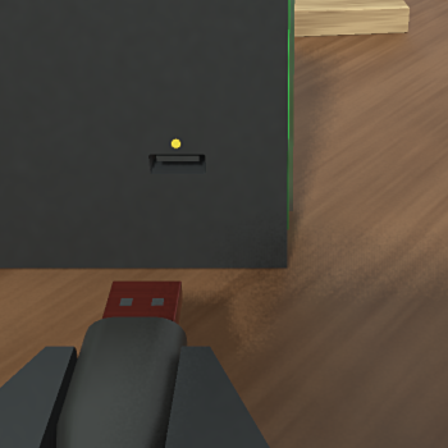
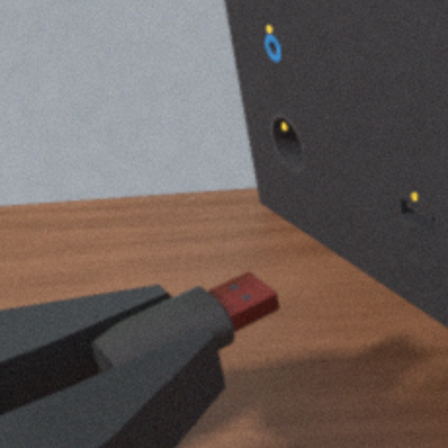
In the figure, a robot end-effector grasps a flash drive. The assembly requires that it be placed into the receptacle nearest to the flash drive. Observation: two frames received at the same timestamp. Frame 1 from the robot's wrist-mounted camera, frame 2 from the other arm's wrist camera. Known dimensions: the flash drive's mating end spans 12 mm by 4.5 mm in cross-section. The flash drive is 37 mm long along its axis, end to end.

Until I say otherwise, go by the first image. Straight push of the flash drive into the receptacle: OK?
Yes. It's lined up and straight, so push it straight in.

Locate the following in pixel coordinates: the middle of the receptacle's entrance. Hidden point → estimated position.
(177, 164)

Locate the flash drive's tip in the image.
(148, 290)

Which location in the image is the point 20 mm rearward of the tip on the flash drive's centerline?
(128, 377)

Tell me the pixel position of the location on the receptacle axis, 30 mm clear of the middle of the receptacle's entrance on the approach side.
(158, 245)

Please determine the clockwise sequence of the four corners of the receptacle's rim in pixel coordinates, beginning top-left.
(148, 154), (205, 154), (206, 174), (150, 174)

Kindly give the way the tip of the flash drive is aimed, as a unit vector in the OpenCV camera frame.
[0.00, -0.43, 0.90]

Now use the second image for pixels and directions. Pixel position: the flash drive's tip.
(264, 289)

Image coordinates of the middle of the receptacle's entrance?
(417, 215)

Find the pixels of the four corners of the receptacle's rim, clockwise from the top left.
(400, 197), (434, 215), (435, 234), (401, 215)

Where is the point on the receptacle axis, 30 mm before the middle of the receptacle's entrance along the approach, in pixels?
(315, 266)

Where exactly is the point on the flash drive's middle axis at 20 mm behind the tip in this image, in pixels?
(182, 330)

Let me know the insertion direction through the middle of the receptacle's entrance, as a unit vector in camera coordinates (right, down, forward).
[0.78, -0.34, 0.52]

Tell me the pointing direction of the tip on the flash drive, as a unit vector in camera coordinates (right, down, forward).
[0.78, -0.35, 0.52]

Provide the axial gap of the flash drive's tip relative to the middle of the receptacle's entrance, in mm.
43.3 mm

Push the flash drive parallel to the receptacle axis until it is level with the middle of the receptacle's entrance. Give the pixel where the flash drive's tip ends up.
(417, 214)

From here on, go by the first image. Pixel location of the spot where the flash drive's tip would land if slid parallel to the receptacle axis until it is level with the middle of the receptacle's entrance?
(177, 163)

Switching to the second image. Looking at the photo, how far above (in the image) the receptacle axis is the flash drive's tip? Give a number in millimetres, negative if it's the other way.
0.2
